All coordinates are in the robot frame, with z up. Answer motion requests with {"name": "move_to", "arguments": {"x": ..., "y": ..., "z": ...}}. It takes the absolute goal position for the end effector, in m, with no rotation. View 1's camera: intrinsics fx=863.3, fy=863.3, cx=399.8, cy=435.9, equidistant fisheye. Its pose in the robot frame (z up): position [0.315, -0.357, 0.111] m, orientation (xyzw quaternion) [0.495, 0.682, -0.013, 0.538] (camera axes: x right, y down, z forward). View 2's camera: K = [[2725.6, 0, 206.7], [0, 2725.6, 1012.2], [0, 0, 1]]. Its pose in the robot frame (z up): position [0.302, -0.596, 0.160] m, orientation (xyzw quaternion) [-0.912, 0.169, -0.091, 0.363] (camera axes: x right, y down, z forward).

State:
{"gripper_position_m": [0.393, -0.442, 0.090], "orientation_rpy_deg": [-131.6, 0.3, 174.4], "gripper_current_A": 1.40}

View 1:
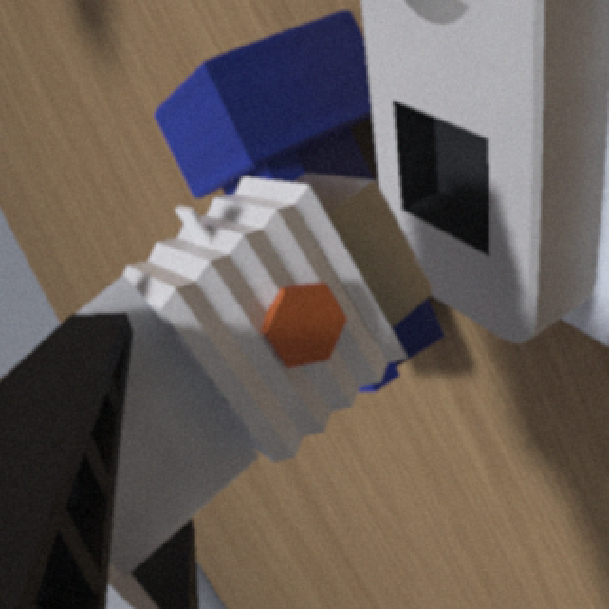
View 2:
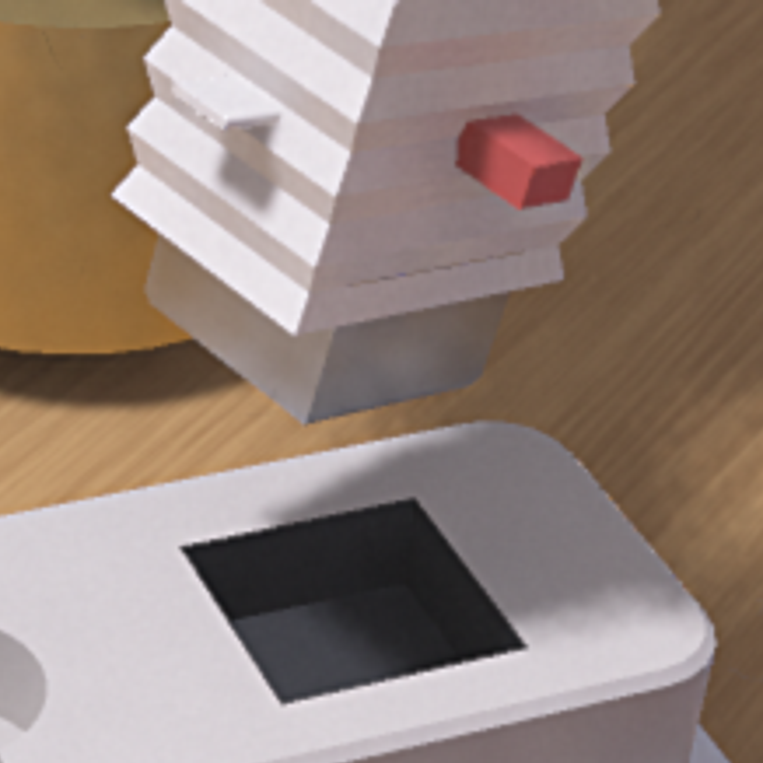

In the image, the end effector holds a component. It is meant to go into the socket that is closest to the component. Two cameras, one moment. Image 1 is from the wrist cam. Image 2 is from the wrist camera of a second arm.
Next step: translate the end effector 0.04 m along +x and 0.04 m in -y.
{"name": "move_to", "arguments": {"x": 0.433, "y": -0.482, "z": 0.090}}

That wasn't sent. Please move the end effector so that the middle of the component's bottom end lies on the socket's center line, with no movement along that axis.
{"name": "move_to", "arguments": {"x": 0.395, "y": -0.448, "z": 0.090}}
